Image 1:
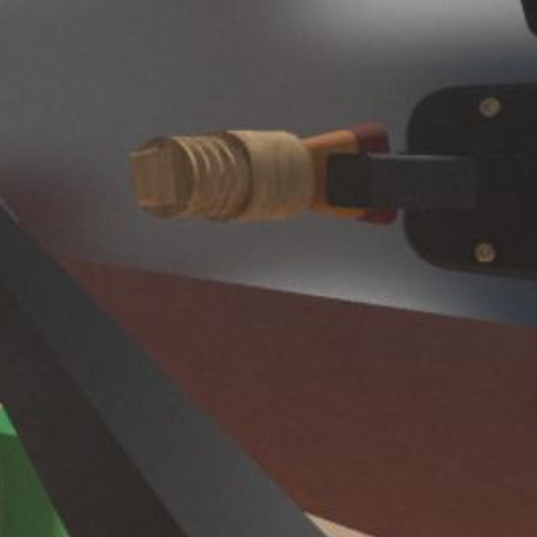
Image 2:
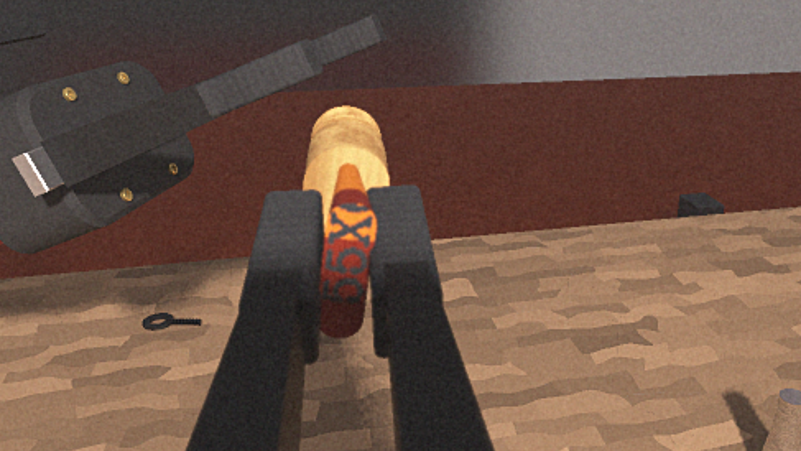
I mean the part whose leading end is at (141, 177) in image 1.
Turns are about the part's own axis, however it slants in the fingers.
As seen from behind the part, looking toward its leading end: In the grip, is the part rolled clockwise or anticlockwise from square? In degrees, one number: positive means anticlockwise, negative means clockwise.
-9
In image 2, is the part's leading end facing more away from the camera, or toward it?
Away
